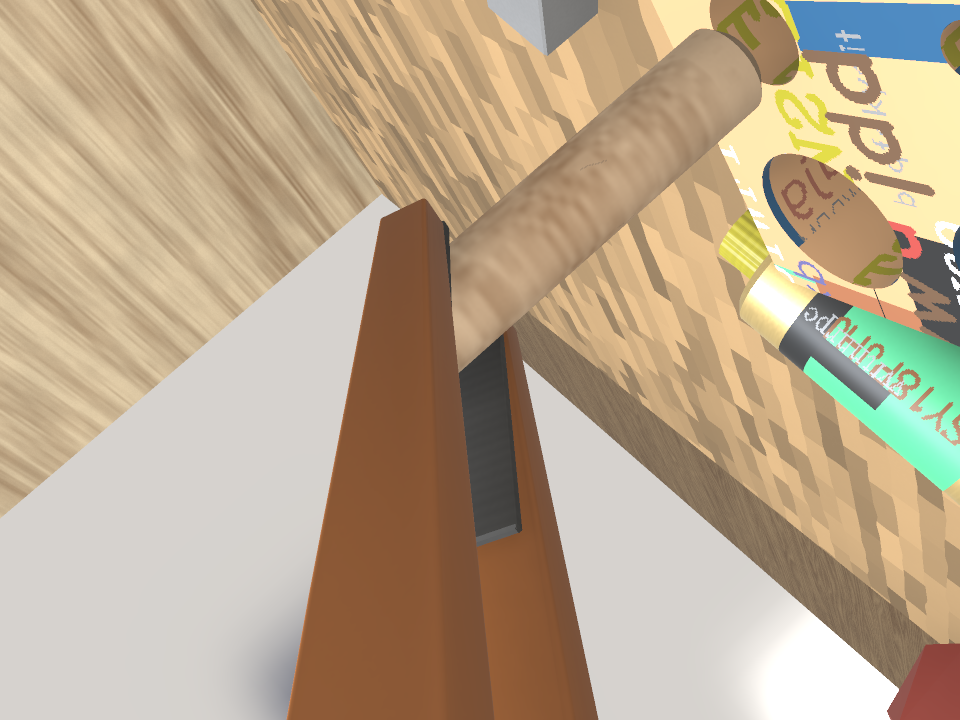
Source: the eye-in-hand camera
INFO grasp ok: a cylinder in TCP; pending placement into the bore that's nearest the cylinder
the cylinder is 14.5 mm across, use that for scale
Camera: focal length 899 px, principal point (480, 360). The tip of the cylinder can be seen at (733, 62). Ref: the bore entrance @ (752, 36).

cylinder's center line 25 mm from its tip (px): (610, 171)
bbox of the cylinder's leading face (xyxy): [707, 32, 761, 92]
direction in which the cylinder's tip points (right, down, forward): [0.74, -0.66, 0.11]
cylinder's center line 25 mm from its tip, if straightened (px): (610, 171)
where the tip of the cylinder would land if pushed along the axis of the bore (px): (754, 44)
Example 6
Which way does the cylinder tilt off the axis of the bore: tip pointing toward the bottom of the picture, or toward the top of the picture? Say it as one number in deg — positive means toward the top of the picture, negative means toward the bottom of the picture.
0
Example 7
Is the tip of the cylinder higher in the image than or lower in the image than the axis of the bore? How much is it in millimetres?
1 mm lower
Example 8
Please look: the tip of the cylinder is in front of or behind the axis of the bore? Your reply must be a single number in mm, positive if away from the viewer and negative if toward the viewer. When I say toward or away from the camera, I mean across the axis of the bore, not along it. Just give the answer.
1
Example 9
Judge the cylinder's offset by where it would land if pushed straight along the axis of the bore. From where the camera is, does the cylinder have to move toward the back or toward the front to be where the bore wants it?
front
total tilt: 0°
